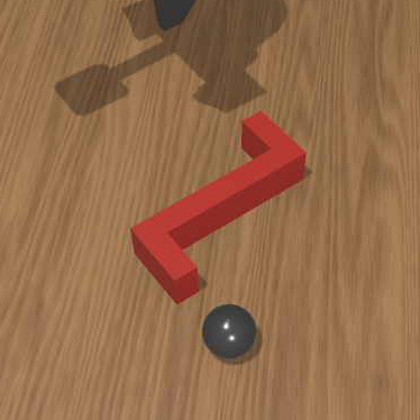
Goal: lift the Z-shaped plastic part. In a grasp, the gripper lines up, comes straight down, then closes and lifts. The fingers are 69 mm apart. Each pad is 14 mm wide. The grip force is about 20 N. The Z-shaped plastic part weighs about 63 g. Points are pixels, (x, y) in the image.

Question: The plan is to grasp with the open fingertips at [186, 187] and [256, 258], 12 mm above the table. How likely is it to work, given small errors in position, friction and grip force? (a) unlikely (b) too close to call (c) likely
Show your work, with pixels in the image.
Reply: Way in: clear.
The fingers overlap it by 13 mm from their tips.
Width at the pads: 15 mm
Once gripped, the pads press on it head-on.
Weight: about 63 g
Center of mass: [221, 202], 10 mm horizontally from the middle of where it's gripped
The pads can hold that.
Answer: c
